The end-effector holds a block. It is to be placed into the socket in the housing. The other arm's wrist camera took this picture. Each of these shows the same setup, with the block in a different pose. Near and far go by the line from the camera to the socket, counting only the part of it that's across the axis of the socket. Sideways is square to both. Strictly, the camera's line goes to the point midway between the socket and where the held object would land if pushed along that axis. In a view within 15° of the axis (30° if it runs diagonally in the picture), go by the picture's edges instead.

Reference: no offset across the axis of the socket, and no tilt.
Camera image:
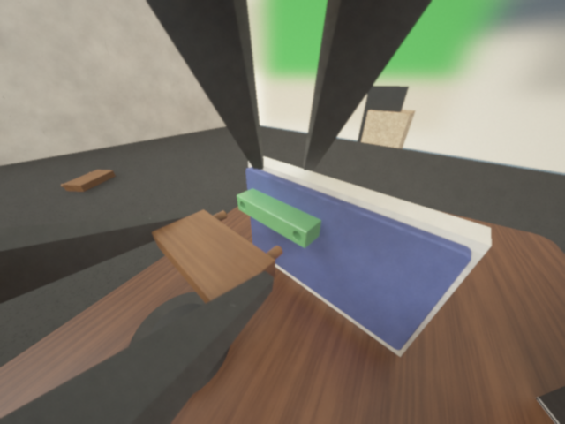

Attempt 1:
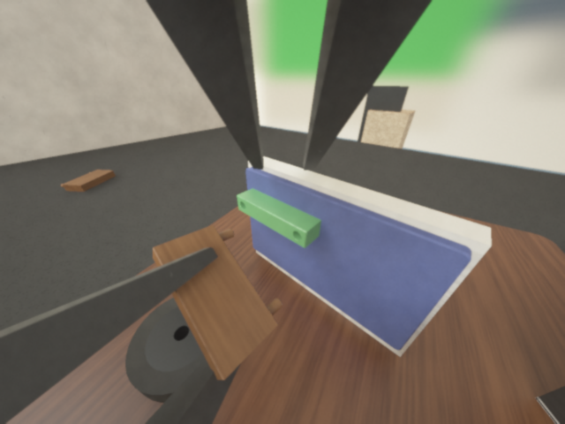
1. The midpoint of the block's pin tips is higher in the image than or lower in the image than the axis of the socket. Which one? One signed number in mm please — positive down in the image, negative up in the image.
17.7

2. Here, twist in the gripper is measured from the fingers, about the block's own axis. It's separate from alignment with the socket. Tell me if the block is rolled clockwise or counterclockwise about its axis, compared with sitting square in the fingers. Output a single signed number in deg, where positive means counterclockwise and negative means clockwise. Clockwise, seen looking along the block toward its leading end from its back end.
26

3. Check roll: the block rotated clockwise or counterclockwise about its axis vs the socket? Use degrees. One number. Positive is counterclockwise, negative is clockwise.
-29

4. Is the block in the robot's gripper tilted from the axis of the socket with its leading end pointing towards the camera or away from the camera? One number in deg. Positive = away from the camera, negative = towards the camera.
5

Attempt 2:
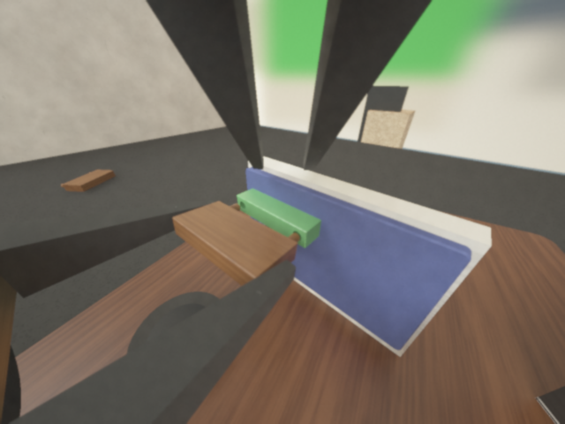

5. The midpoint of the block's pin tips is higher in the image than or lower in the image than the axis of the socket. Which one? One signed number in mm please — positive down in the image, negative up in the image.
-0.1

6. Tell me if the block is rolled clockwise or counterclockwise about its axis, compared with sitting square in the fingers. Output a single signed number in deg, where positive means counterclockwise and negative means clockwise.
1

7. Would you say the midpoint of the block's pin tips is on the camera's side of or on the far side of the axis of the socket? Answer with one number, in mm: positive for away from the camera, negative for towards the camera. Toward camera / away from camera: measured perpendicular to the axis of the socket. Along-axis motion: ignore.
-0.2

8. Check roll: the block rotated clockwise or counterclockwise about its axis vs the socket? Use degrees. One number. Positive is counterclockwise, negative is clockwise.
-1

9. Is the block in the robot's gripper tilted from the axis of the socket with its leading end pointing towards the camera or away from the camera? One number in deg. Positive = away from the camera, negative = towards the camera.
8

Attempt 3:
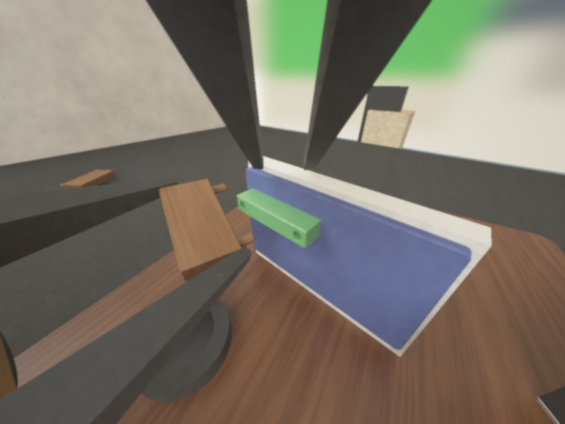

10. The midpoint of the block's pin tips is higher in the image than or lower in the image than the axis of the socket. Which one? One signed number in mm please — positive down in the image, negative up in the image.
-13.2

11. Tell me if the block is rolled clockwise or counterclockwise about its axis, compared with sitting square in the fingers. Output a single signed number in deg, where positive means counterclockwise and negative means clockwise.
1

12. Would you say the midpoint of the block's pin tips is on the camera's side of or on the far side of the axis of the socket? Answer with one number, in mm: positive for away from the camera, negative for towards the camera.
13.0

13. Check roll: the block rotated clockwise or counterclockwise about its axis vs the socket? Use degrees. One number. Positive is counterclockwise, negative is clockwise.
-16

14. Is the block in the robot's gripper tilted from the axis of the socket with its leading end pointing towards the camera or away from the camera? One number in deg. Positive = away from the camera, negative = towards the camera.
-13

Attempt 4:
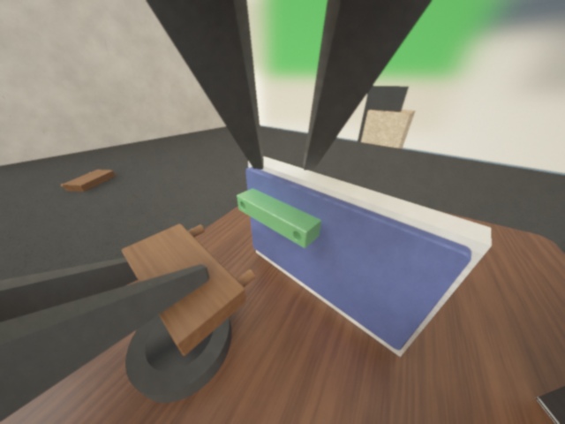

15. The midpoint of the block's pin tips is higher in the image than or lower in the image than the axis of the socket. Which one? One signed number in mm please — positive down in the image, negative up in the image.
1.8

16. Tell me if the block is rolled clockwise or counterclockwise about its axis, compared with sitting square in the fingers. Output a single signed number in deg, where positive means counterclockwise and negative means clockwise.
-27

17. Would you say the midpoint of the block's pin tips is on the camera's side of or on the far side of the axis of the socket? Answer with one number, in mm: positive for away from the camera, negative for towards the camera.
8.3

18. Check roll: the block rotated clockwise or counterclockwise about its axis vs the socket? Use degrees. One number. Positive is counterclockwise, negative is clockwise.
-4

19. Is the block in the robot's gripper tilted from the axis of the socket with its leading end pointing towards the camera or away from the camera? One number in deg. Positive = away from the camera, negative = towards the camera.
0
